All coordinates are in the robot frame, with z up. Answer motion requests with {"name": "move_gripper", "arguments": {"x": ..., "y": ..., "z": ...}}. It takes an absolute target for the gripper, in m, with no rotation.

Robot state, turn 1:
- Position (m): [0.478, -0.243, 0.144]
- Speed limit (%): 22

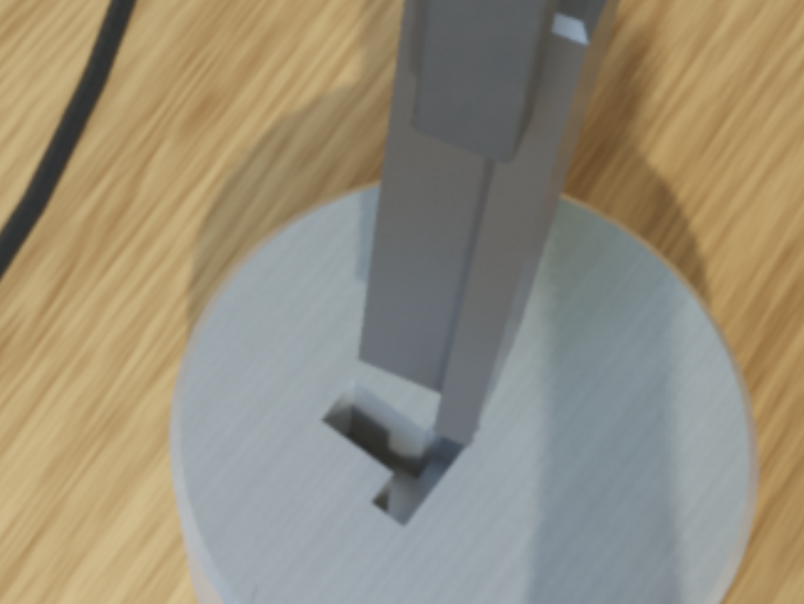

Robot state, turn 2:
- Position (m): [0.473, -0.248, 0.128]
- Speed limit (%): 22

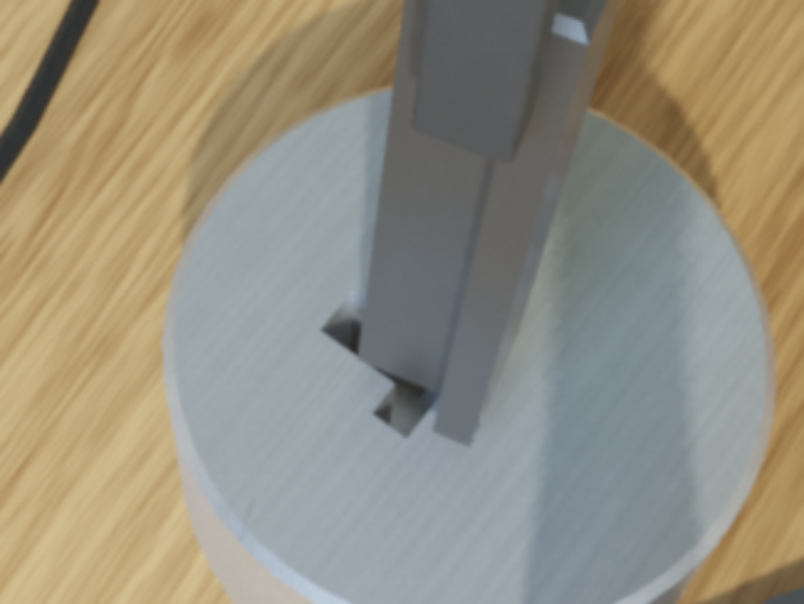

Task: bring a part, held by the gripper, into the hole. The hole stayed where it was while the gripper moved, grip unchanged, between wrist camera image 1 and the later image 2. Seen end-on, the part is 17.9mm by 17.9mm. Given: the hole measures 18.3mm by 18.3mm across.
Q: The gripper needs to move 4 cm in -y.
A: {"name": "move_gripper", "arguments": {"x": 0.473, "y": -0.288, "z": 0.128}}
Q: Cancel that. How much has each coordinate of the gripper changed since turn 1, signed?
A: [-0.005, -0.005, -0.016]
